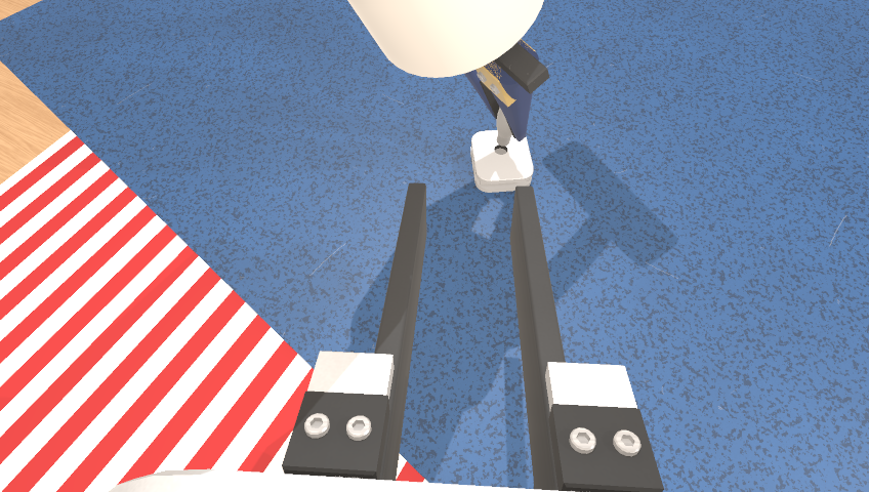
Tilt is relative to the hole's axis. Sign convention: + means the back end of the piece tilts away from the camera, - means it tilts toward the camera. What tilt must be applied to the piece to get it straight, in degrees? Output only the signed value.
+8
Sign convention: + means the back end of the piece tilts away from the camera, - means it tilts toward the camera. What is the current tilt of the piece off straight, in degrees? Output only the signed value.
-8
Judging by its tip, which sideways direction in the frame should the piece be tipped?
Right
